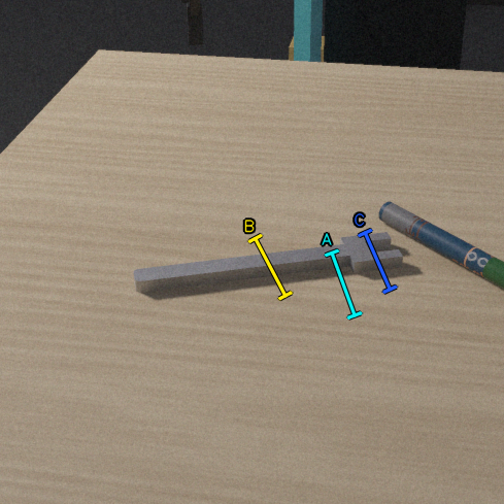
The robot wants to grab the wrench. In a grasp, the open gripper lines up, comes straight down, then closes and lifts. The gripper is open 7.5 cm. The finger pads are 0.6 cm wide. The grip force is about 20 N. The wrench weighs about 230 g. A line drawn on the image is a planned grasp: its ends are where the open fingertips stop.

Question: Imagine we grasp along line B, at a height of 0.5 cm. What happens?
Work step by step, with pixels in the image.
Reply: Open fingertips: [255, 238] and [285, 295]
Way in: clear.
The fingers overlap it by 0.4 cm from their tips.
Width at the pads: 1.5 cm
Once gripped, the pads press on it head-on.
Weight: about 230 g
Center of mass: [280, 263], 0.8 cm horizontally from the middle of where it's gripped
The pads can hold that.
Answer: It's held firmly, and lifts cleanly.
